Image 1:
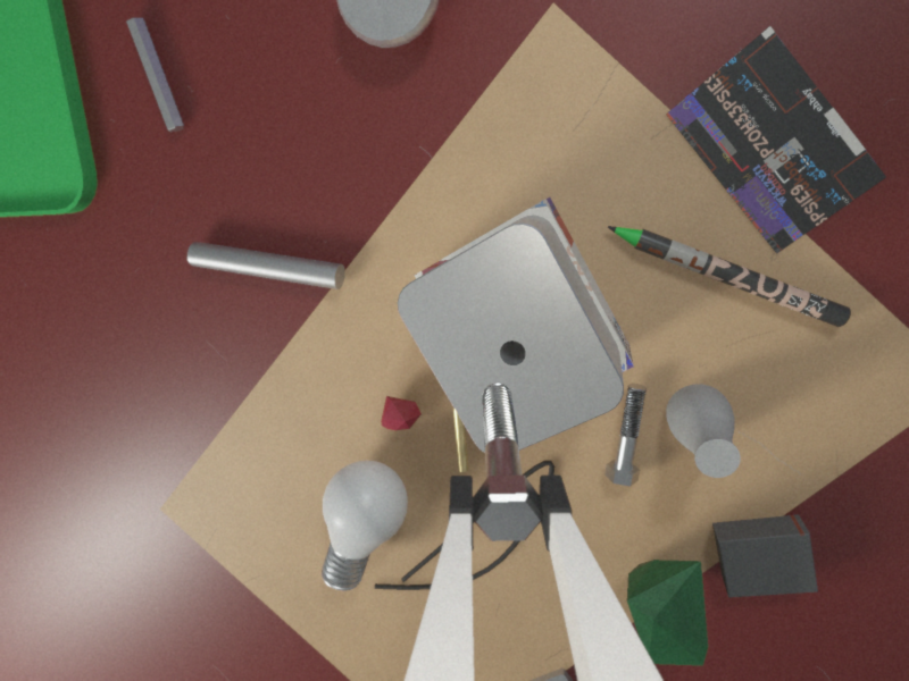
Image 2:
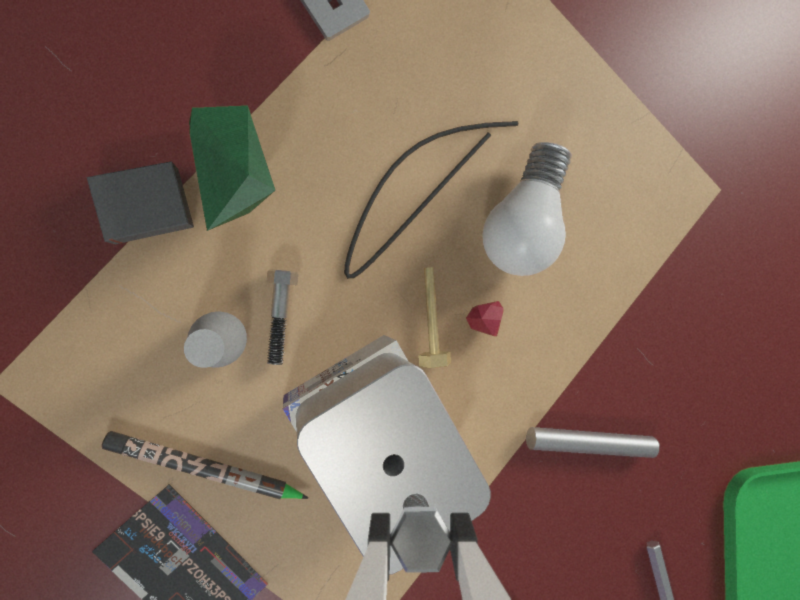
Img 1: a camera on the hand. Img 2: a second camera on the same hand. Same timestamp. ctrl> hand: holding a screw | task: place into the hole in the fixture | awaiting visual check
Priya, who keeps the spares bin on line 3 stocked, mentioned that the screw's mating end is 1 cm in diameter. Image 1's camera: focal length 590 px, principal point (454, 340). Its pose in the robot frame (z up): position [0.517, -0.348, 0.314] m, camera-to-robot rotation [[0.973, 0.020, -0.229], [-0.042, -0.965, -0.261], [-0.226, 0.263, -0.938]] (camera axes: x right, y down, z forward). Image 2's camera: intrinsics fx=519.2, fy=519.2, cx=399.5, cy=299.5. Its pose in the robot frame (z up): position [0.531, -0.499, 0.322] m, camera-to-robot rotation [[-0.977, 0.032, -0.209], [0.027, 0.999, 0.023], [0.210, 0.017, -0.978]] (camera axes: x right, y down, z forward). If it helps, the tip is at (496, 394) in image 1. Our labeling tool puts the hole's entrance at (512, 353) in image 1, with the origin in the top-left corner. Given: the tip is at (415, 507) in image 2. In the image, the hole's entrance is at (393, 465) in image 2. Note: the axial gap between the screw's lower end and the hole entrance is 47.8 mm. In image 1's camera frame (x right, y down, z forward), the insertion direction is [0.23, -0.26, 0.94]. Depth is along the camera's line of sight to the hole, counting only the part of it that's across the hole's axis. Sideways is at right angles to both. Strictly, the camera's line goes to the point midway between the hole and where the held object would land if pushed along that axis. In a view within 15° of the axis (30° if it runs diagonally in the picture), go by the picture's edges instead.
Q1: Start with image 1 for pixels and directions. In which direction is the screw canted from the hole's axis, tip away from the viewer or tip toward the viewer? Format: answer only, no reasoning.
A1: toward

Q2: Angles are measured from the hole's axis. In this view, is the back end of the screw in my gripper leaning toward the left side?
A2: No

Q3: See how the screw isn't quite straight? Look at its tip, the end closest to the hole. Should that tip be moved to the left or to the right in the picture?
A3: Right
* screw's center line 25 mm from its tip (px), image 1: (501, 443)
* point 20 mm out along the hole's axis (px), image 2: (402, 480)
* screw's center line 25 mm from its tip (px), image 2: (417, 520)
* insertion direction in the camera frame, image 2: [-0.21, -0.02, 0.98]
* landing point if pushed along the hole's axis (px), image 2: (391, 465)
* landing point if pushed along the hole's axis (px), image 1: (515, 353)

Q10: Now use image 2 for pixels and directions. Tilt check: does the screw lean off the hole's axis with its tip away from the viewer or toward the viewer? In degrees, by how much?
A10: 17.7 degrees away

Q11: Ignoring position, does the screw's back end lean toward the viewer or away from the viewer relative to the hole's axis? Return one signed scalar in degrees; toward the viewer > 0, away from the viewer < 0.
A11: 17.7
